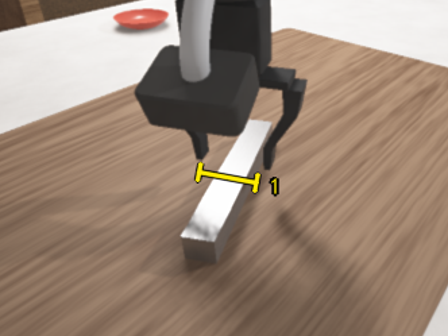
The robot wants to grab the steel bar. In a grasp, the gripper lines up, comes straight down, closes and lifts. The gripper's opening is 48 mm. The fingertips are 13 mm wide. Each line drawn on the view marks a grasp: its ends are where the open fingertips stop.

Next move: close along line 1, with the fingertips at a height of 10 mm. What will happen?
It's held firmly, and lifts cleanly.
